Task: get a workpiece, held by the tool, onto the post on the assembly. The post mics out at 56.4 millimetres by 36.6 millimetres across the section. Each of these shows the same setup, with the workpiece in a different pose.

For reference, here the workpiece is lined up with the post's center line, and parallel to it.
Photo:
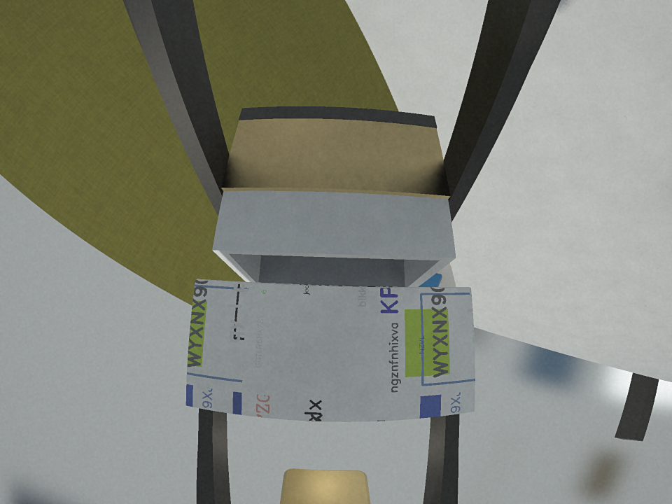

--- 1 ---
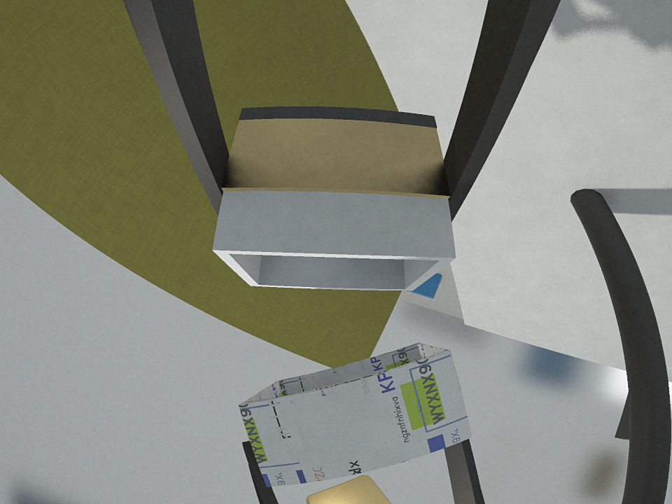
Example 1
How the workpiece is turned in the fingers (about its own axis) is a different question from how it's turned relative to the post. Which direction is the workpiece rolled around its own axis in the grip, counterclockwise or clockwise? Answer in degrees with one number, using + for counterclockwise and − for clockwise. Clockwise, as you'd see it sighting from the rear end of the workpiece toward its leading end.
+25
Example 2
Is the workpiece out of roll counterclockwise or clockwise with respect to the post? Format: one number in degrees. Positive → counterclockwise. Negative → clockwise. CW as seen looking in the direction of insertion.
+7
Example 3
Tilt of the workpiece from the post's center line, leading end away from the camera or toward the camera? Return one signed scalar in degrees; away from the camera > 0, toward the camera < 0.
-4
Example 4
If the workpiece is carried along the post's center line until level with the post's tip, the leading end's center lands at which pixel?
(346, 290)

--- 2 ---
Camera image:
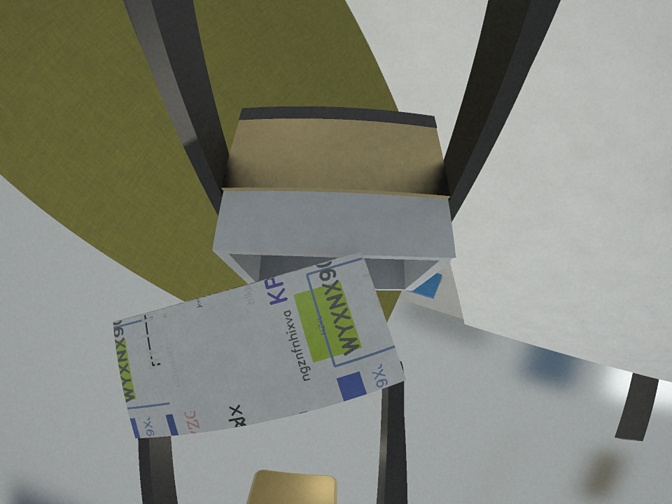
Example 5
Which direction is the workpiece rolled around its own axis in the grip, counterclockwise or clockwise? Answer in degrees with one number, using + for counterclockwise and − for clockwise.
-2
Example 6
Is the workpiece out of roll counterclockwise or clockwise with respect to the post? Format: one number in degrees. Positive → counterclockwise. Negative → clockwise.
+1
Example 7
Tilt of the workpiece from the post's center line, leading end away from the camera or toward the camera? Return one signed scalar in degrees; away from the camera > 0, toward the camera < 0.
+4
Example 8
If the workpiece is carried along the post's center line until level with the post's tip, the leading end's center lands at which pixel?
(251, 271)

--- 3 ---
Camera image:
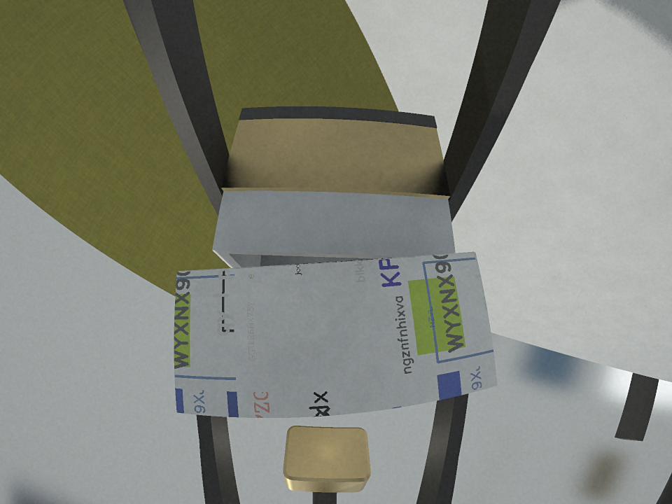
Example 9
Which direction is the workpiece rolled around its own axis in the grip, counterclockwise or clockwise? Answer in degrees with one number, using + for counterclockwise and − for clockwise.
0
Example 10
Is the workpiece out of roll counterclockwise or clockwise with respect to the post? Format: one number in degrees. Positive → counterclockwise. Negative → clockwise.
0
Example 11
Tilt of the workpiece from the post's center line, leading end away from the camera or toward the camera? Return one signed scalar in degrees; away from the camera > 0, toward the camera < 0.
+1
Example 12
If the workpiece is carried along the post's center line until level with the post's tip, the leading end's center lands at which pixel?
(328, 268)

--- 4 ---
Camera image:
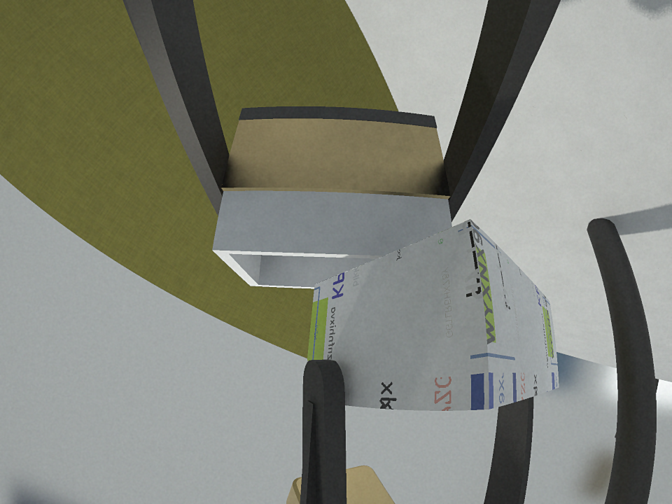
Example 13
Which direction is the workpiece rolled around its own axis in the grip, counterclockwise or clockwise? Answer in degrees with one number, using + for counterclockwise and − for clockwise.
-14
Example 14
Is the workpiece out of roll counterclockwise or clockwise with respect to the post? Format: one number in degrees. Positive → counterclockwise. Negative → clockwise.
-37
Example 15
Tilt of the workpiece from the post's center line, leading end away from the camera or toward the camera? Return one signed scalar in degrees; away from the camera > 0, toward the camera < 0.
+8
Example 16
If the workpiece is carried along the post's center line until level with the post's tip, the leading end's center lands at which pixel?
(451, 270)

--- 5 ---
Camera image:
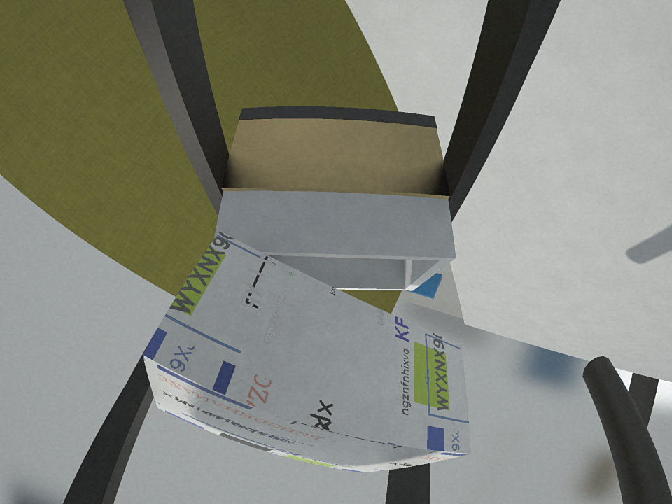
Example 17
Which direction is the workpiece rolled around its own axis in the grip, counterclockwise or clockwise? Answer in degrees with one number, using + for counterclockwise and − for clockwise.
0
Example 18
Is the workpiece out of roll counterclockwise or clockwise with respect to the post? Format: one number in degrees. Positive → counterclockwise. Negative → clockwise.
-24
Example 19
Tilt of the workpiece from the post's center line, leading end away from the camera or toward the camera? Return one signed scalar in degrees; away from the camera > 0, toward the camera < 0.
+30
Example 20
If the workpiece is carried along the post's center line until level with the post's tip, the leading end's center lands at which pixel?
(318, 271)
